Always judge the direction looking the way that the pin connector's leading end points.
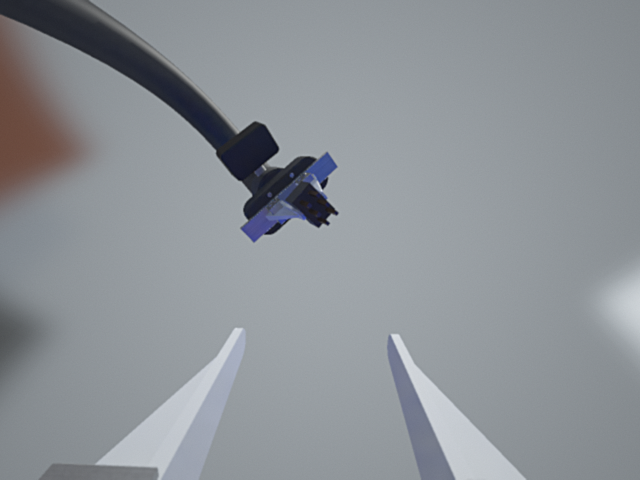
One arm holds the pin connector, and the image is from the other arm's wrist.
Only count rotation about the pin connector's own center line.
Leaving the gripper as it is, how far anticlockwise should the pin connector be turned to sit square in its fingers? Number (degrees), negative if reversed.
7

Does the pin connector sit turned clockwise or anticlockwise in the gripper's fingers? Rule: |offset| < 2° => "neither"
clockwise
